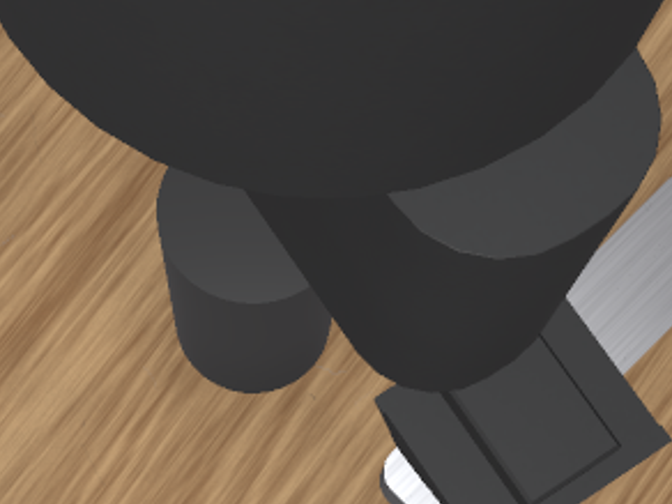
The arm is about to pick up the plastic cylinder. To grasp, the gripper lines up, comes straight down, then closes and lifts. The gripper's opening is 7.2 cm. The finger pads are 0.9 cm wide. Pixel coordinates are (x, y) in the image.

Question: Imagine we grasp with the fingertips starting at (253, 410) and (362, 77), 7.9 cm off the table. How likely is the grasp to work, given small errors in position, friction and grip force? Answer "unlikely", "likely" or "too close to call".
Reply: too close to call
